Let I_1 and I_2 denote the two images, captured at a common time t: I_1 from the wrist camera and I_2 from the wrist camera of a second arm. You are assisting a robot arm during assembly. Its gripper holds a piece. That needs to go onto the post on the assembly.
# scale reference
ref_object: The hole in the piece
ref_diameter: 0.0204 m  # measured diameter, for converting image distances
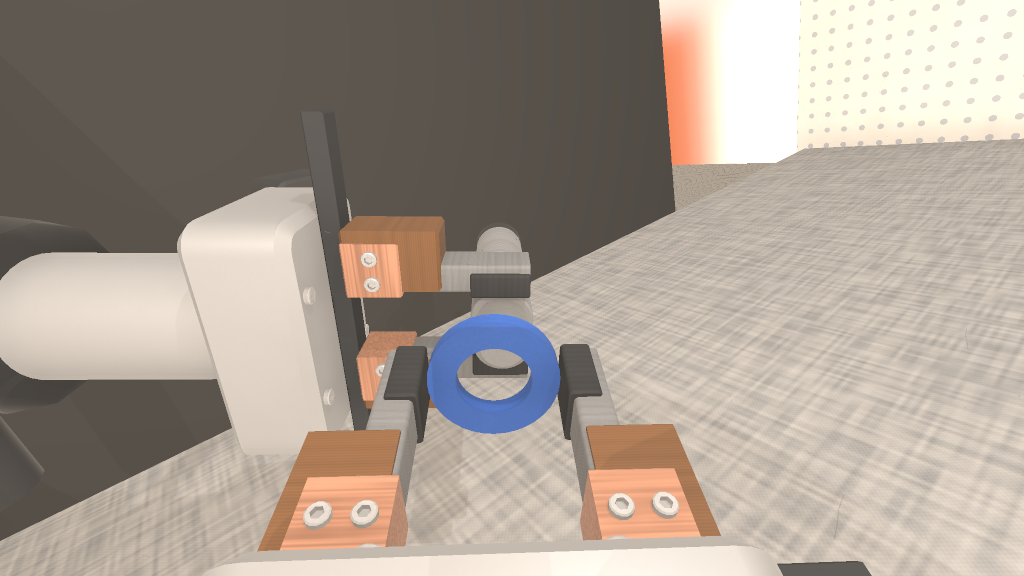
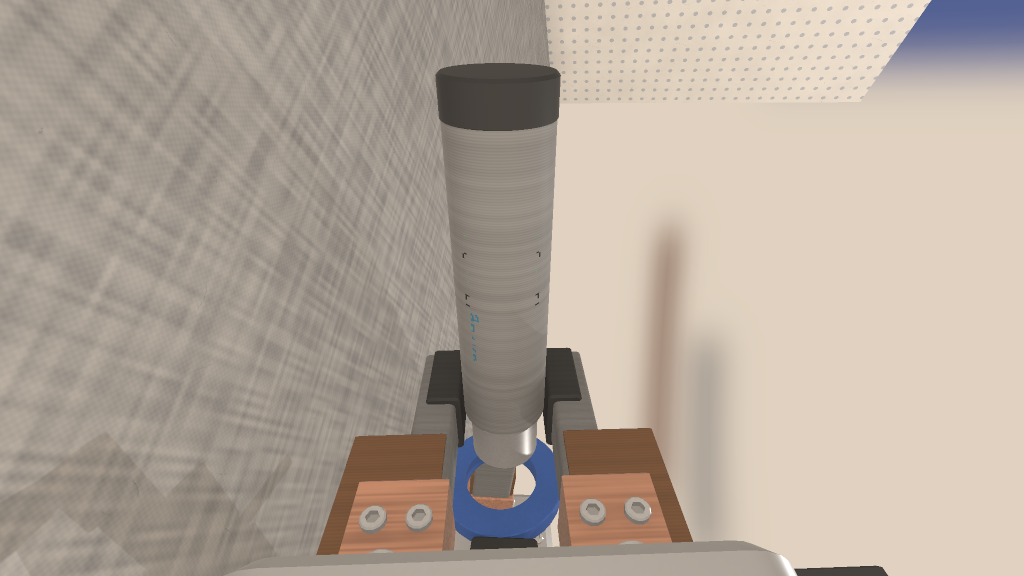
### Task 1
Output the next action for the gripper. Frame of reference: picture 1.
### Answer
Move the piece 3 mm right and 1 mm closer to the camera. Then push it straight on.
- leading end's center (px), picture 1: (494, 370)
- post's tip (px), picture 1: (503, 347)
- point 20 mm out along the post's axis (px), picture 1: (504, 388)
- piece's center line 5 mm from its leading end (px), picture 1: (494, 381)
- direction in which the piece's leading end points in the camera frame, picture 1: [-0.05, -0.42, 0.91]
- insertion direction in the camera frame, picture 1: [-0.05, -0.42, 0.91]
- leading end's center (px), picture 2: (501, 476)
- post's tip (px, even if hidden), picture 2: (505, 445)
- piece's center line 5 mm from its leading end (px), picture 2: (501, 486)
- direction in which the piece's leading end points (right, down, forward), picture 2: [0.00, -0.84, -0.54]
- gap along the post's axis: 10 mm
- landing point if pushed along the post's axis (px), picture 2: (500, 454)
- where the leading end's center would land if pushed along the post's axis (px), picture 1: (493, 351)
